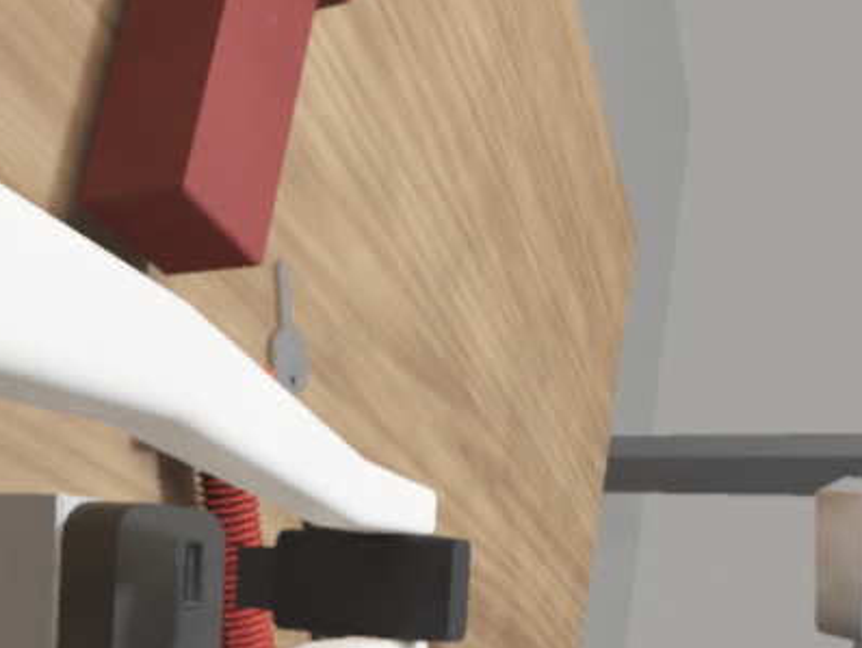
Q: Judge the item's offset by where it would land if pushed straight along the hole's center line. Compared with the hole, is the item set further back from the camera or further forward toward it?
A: Further forward
